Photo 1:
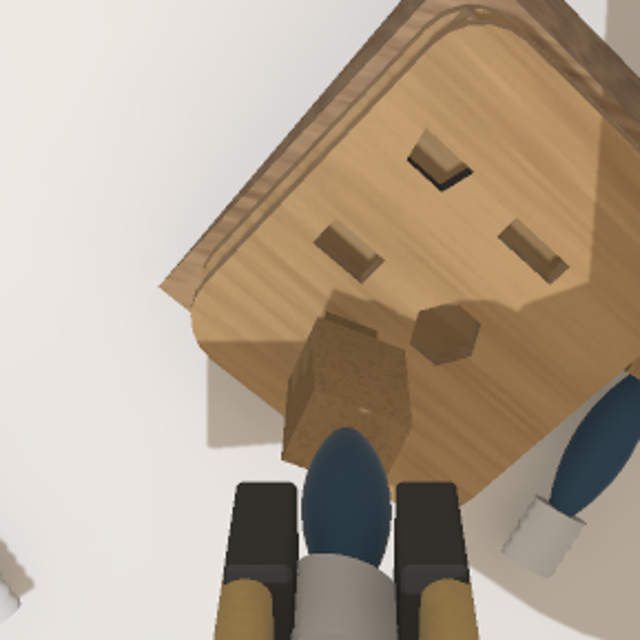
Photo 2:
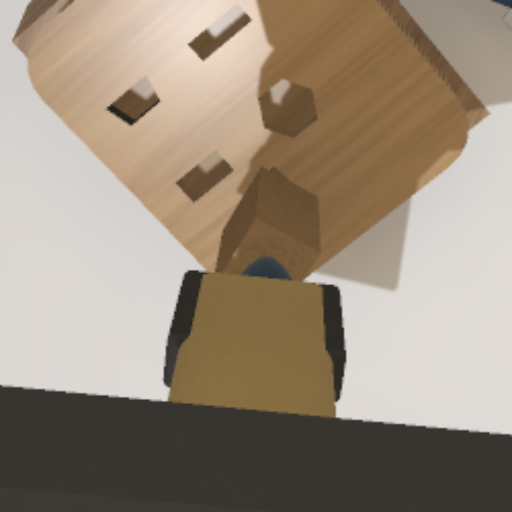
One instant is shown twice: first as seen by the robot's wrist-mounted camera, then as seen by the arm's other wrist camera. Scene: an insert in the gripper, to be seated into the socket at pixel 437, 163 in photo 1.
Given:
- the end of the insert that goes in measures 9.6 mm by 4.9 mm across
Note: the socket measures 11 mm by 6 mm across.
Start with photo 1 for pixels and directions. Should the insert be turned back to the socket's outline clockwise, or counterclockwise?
clockwise
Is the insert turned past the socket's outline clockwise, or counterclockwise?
counterclockwise
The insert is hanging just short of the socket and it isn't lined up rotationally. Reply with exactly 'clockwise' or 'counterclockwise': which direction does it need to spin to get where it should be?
clockwise
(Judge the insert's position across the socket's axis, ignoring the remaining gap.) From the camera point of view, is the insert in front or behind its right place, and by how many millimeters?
Behind, 28 mm
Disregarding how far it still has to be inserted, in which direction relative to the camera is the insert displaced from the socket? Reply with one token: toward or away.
away
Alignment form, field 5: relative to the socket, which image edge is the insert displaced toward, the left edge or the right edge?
Left edge
